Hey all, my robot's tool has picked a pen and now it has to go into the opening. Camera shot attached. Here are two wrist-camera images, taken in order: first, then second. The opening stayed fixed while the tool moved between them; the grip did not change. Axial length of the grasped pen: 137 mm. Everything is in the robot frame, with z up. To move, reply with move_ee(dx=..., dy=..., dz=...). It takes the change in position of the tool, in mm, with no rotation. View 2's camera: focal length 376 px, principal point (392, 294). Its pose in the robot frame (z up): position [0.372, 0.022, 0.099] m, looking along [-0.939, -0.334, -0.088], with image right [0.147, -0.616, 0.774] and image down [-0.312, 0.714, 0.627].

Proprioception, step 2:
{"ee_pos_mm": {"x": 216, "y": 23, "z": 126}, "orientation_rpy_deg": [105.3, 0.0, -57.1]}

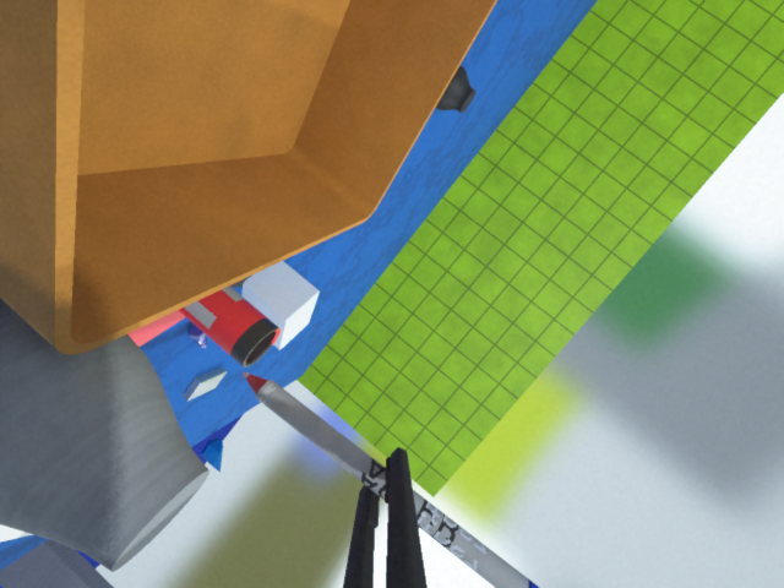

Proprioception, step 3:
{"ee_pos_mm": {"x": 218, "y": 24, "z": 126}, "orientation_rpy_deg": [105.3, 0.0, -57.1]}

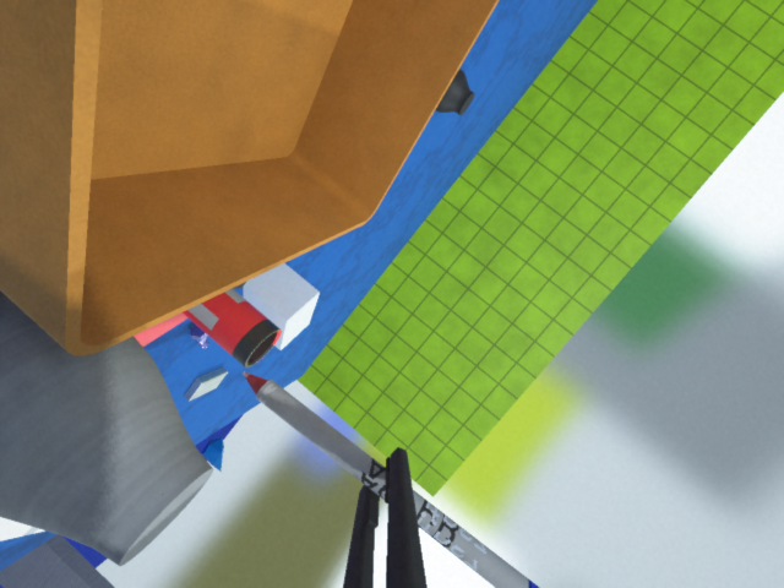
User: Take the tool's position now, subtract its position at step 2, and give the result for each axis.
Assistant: {"x": 2, "y": 1, "z": 0}

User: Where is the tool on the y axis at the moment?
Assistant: 24 mm
